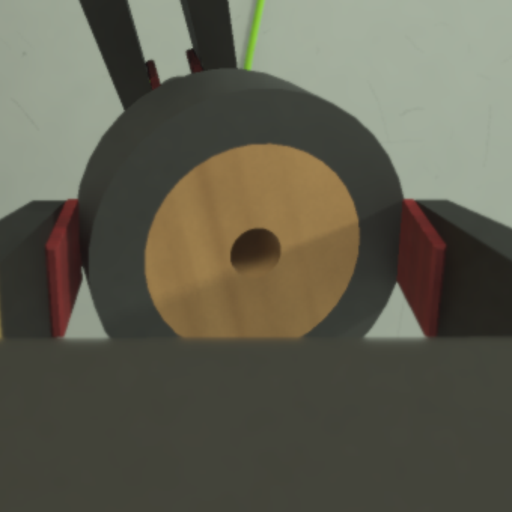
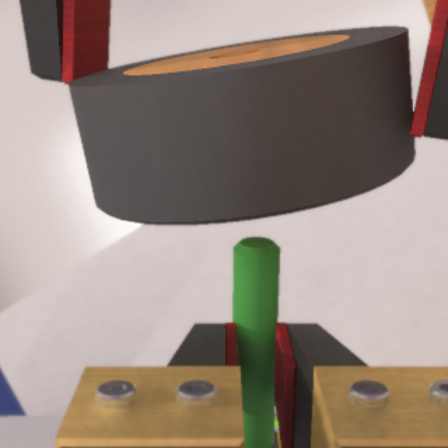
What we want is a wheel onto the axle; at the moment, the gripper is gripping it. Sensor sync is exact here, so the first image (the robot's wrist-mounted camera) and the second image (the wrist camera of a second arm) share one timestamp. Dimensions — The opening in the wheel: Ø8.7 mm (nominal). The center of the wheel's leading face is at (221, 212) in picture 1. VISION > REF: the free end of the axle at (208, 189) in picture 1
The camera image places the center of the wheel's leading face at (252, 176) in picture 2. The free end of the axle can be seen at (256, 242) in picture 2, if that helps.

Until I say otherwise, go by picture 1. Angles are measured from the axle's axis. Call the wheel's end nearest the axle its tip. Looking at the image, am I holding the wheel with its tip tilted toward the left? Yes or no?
Yes

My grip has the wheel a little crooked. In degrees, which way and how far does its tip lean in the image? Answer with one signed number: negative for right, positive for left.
9°

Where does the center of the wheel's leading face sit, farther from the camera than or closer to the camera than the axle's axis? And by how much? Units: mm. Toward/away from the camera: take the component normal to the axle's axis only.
0.9 mm farther

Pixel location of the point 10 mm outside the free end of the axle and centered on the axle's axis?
(214, 207)

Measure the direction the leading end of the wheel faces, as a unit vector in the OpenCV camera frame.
[-0.26, -0.27, 0.93]

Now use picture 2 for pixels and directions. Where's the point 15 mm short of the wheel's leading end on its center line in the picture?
(239, 86)

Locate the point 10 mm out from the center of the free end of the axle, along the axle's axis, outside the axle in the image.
(257, 186)

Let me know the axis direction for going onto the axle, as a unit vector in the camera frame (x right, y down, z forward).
[0.00, 0.92, 0.40]

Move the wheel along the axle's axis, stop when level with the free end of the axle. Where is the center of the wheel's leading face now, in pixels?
(251, 240)

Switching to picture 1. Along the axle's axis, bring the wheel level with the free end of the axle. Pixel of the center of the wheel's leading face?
(214, 192)
